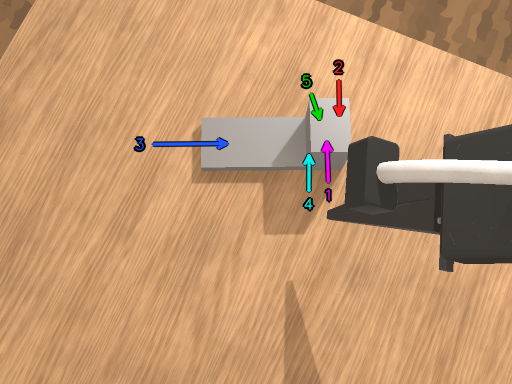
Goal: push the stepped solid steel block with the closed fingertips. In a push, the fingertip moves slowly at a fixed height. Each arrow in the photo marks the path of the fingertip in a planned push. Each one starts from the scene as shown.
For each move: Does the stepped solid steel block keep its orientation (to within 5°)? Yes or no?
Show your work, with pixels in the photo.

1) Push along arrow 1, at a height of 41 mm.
Center of mass: [298, 138]
Path: [328, 181] to [326, 142]
Looking along the push, its line passes 26 mm right of the center of mass.
Pushing on the right turns it counterclockwise.
Answer: No

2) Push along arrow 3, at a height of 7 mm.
Center of mass: [298, 138]
Path: [153, 144] to [226, 143]
The line of the push goes through the center of mass.
That leaves almost no lever to turn it.
Answer: Yes
